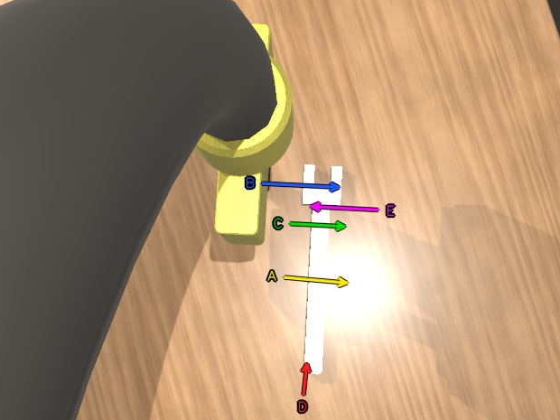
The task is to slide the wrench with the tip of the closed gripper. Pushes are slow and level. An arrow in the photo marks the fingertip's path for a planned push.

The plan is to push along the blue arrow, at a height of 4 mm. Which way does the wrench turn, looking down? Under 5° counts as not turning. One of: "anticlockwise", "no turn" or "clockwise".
clockwise
